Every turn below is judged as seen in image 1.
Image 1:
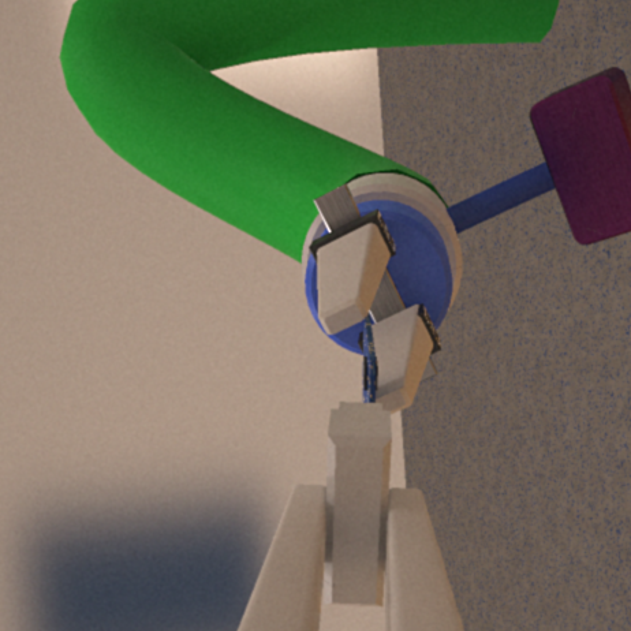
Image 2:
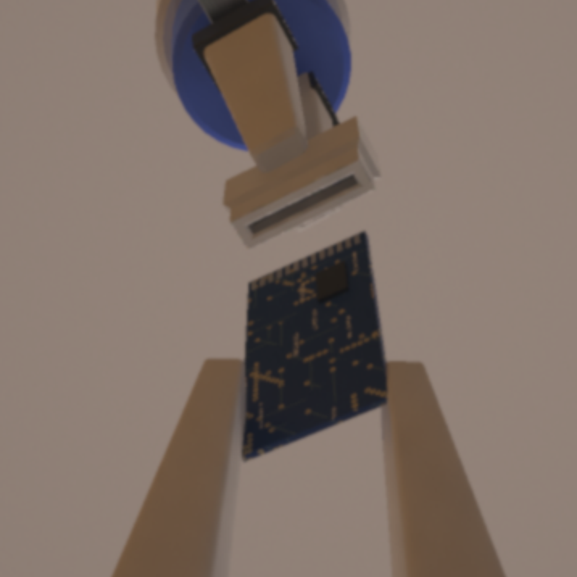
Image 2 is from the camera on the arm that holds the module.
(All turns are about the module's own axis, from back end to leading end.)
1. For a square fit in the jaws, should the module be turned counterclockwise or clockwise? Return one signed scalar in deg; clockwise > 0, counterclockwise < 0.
-28
